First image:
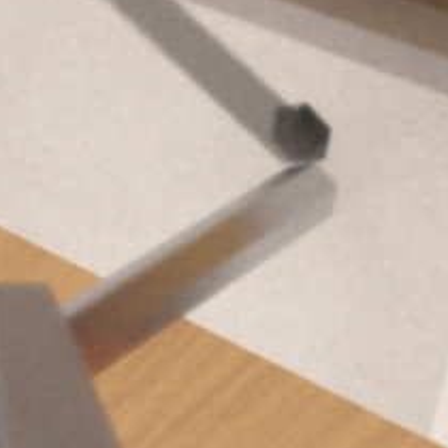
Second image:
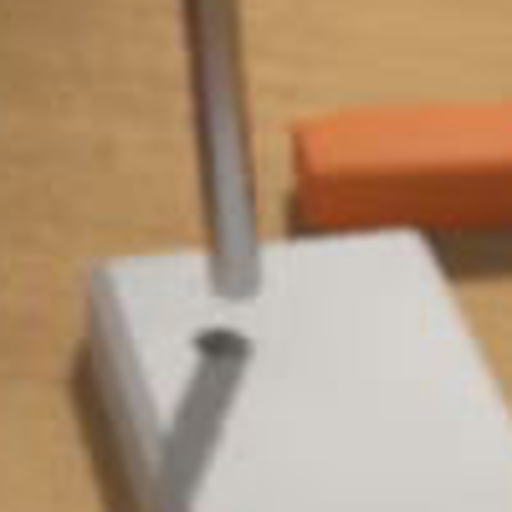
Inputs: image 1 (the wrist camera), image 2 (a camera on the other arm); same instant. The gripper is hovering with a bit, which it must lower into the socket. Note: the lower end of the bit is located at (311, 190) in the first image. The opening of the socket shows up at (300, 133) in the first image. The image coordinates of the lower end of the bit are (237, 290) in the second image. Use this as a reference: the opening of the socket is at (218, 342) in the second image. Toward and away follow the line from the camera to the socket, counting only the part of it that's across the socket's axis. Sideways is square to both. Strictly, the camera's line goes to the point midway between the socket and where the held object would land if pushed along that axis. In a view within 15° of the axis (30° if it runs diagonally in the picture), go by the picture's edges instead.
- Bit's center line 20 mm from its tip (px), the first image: (179, 274)
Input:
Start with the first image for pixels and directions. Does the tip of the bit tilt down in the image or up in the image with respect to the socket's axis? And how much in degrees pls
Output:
3 deg down
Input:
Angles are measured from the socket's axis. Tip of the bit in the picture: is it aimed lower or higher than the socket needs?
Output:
lower
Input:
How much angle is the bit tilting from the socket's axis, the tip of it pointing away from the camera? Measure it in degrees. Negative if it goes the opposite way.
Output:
4
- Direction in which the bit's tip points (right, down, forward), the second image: [0.08, 0.90, 0.43]
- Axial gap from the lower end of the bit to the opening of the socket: 3.4 mm
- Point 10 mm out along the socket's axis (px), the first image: (236, 180)
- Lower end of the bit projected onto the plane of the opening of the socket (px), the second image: (236, 321)
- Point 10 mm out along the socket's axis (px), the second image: (220, 252)
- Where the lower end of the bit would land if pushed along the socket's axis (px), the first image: (332, 173)
